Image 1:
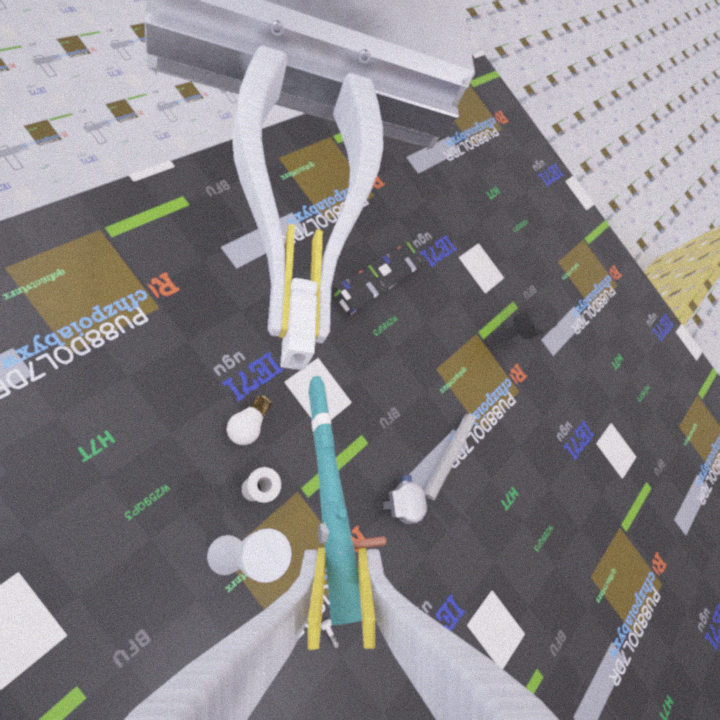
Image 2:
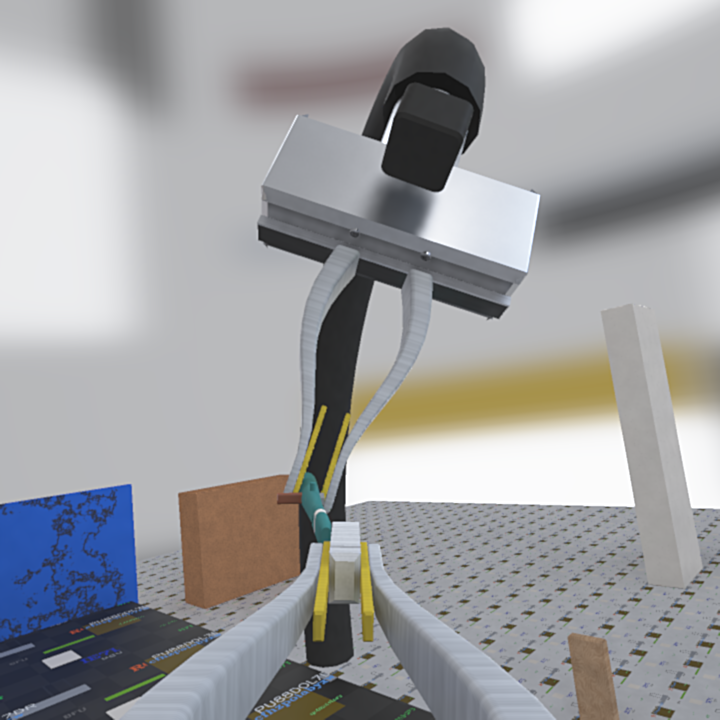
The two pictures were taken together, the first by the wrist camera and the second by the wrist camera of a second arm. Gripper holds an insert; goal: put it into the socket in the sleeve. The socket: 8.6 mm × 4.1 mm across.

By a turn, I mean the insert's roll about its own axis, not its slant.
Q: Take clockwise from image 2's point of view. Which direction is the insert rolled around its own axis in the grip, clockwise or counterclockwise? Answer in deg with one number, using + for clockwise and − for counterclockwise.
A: -17
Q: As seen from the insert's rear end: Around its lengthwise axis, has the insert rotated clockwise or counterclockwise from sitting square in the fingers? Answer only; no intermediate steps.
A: Clockwise
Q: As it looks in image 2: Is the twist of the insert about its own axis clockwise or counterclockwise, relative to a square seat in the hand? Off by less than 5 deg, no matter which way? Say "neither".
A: Counterclockwise
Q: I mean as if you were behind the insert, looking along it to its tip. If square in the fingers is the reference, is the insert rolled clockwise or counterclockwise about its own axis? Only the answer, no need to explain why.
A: Clockwise
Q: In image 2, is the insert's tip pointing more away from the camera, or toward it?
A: Toward
